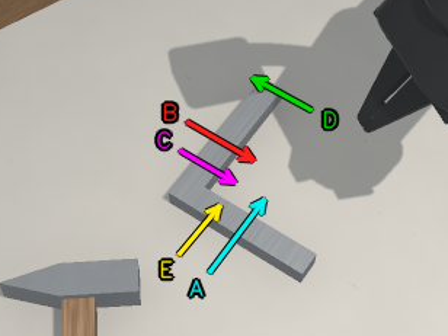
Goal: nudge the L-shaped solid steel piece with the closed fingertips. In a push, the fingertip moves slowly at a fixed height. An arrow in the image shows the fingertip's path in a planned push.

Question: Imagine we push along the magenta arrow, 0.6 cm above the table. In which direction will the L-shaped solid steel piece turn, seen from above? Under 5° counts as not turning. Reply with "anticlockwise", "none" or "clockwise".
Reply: none

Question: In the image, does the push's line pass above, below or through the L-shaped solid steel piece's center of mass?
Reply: Through it

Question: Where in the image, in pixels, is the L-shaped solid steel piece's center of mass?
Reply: (237, 181)

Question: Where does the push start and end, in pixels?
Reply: From (180, 151) to (234, 182)
